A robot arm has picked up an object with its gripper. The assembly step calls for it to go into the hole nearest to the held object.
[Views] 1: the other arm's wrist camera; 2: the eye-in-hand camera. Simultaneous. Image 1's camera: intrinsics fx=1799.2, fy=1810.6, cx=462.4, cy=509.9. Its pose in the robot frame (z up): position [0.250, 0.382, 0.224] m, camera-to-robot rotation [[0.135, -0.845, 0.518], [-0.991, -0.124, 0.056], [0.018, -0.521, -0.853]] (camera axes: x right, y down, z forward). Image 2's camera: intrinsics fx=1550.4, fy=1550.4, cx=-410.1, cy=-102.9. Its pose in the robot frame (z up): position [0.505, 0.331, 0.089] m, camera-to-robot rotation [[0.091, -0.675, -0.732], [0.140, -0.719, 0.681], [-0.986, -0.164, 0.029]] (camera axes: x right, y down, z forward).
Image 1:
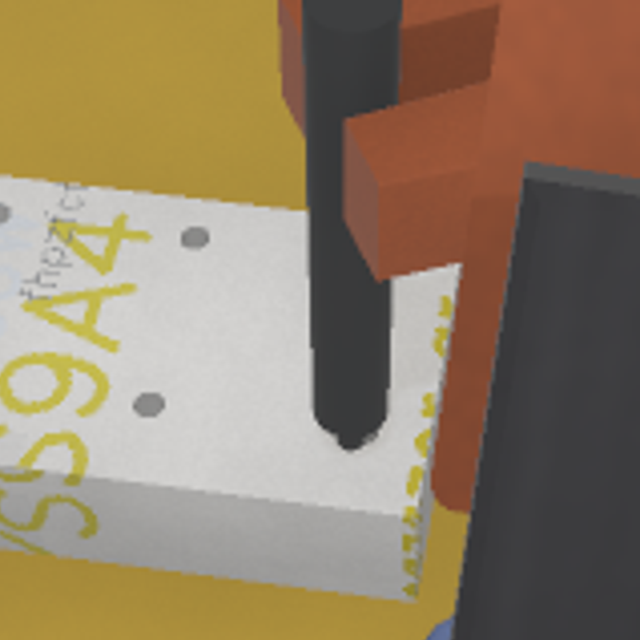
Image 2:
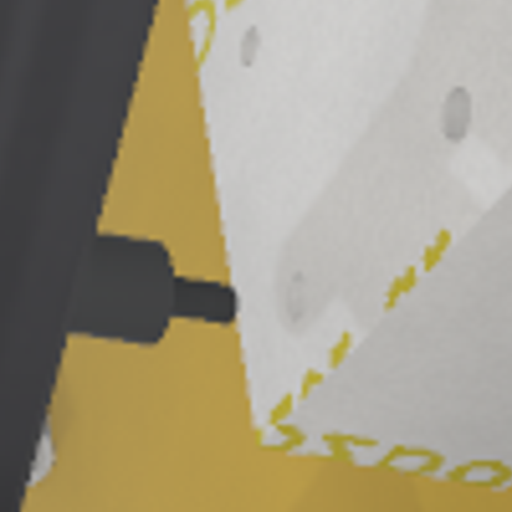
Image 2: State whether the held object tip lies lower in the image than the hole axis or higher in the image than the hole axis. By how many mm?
1.7 mm lower
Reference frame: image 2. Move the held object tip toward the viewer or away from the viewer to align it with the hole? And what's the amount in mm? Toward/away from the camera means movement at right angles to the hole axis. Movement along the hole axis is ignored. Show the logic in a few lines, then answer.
Image 2: tip at [229, 304], hole at [296, 297]
Image 1: tip at [350, 439], hole at [363, 431]
Let g be the gap along the axis, d the offset away from image 2's camera, and s the offset downward in image 2
s ≈ 1.7 mm
In image 2 it looks 5.7 mm out along the axis: 0.91 g + 0.41 d = 5.7
In image 1 it looks -1.0 mm out along the axis: 0.56 g - 0.59 d - 0.58 s = -1.0
Solving: g = 4.4 mm, d = 4.2 mm
Answer: 4.2 mm toward
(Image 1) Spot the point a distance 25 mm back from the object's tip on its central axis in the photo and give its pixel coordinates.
[350, 320]
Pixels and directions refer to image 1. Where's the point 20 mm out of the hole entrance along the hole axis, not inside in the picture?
[358, 341]
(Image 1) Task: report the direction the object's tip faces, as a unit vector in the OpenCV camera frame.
[-0.05, 0.53, 0.84]
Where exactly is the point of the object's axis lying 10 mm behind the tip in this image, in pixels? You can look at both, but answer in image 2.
[124, 288]
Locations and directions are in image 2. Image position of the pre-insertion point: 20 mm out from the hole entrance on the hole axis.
[79, 259]
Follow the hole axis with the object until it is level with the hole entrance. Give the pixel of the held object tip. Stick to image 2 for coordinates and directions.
[275, 312]
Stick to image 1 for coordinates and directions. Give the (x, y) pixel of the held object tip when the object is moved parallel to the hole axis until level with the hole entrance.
[351, 458]
